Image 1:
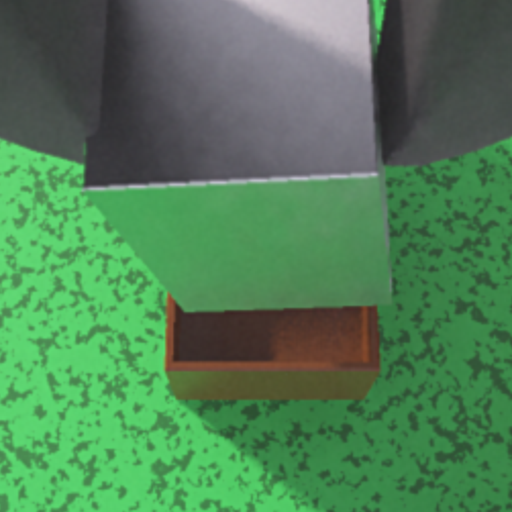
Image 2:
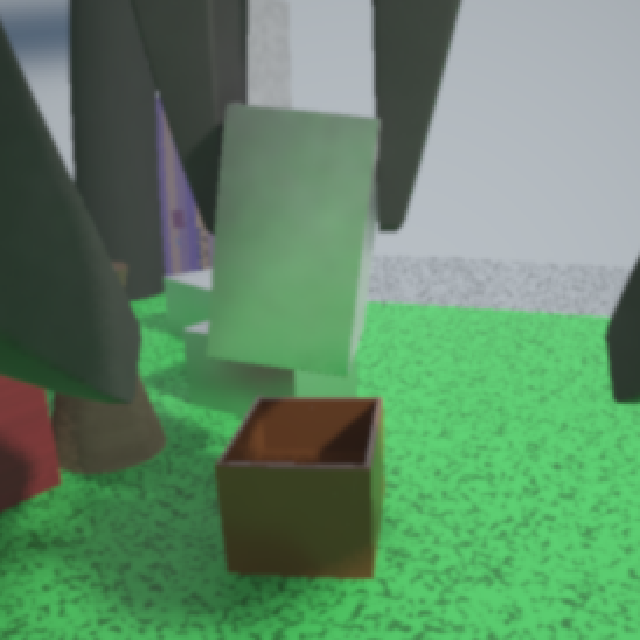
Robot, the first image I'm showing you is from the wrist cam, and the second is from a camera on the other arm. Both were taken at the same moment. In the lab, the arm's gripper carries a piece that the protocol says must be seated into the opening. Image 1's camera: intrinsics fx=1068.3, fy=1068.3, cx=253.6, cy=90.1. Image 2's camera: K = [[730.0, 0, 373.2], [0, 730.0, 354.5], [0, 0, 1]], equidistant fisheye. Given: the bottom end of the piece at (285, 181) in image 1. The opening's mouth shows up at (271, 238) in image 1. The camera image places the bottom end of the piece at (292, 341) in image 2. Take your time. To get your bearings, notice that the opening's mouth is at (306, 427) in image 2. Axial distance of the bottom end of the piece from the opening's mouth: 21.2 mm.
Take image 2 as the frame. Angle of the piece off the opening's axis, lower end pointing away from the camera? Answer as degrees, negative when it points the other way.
2

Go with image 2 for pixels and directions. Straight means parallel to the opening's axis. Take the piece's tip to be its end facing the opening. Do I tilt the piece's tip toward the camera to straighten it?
Yes.

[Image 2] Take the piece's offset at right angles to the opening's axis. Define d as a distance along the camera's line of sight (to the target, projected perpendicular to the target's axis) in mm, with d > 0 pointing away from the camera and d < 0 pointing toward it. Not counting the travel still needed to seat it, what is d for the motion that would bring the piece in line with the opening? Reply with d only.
1.6

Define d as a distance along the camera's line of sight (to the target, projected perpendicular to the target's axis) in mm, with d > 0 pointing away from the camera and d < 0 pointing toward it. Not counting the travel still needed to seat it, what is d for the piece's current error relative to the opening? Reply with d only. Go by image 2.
-1.6

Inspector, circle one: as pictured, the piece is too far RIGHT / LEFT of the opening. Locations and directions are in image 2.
Left

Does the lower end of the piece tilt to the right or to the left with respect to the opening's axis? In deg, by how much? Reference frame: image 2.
left, 8 degrees

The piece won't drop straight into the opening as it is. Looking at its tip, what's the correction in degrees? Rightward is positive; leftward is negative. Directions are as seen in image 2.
+8°

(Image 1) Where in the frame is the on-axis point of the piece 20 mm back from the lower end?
(267, 125)

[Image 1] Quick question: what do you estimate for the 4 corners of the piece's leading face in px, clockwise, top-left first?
(191, 72), (379, 60), (392, 304), (185, 312)

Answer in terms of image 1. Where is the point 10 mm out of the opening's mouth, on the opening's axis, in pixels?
(272, 219)

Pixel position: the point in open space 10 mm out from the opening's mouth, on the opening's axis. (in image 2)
(304, 386)

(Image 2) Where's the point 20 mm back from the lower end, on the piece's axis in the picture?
(301, 251)

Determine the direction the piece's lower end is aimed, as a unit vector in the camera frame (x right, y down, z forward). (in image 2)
[-0.12, 0.94, 0.31]

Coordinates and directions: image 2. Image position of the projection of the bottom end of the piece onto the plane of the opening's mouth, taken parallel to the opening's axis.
(297, 430)

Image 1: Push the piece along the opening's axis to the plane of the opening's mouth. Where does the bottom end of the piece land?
(282, 227)
